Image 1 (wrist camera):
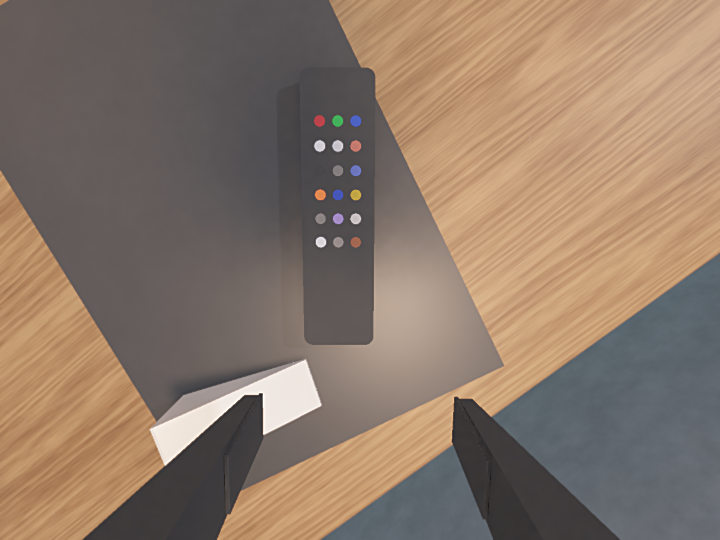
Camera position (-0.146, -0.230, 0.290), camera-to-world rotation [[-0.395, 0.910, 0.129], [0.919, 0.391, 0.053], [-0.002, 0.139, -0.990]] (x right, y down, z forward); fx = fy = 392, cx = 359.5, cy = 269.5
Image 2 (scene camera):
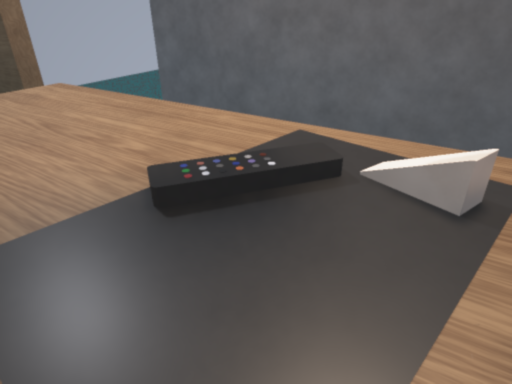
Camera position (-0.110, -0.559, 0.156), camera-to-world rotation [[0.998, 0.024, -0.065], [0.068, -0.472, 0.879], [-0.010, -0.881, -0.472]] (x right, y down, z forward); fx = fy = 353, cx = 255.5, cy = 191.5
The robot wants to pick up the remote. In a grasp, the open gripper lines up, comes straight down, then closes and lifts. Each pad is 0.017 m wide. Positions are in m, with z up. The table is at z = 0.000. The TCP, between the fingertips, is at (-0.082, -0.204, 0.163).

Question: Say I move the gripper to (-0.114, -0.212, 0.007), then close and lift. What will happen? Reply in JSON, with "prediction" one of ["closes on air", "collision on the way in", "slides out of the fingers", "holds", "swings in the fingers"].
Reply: {"prediction": "collision on the way in"}

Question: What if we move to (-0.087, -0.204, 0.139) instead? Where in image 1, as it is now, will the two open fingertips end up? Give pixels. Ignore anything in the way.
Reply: (282, 374) and (443, 377)

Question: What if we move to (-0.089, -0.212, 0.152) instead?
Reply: (257, 376) and (434, 379)
